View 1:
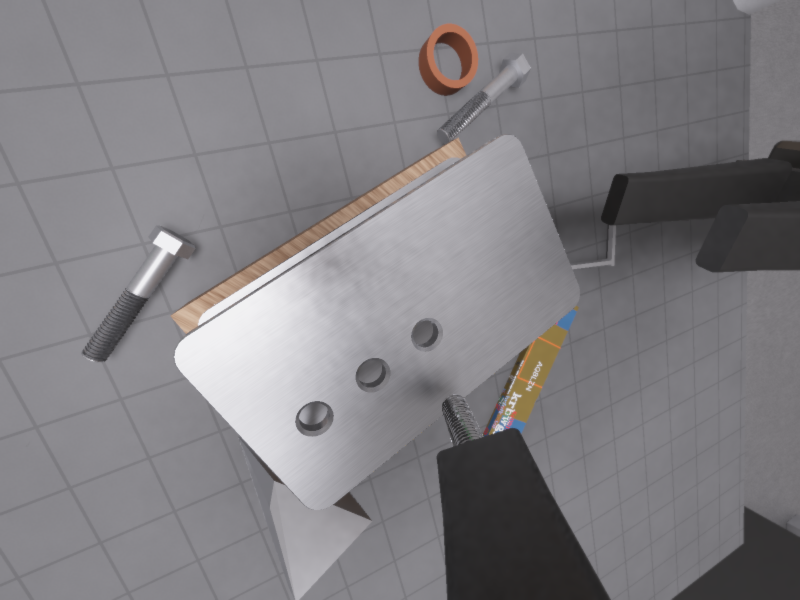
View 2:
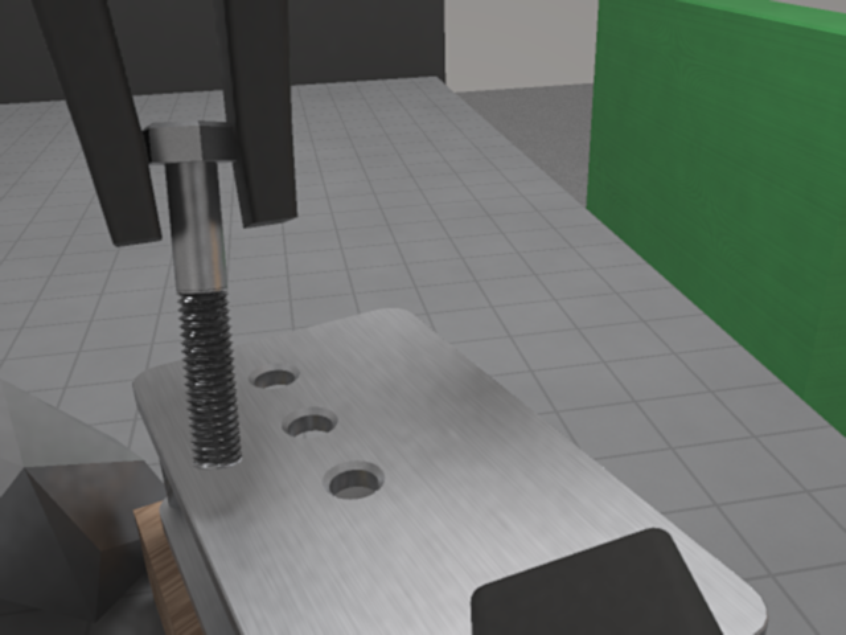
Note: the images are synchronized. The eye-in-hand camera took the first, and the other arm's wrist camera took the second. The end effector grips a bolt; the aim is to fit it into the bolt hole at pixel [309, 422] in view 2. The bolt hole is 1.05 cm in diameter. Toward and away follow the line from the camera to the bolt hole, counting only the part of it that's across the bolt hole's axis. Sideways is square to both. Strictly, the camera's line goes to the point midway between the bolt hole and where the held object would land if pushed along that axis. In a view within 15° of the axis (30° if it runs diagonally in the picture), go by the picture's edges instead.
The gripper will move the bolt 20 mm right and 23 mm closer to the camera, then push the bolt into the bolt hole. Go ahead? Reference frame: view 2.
Not yet. That move goes the wrong way. Tilt the bolt's tail end 3 degrees left and 18 degrees closer to the camera, pivoting on its tip. Shift the bolt 20 mm right and 23 mm farther from the camera. Then slide it straight in.
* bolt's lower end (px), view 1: (454, 406)
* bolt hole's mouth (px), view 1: (373, 375)
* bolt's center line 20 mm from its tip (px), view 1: (466, 437)
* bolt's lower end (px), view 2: (217, 462)
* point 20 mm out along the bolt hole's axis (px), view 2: (301, 346)
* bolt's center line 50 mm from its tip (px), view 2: (194, 206)
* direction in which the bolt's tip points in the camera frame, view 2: [0.05, 0.99, 0.15]
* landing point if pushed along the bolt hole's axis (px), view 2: (223, 499)
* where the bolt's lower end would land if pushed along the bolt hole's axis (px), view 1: (443, 395)
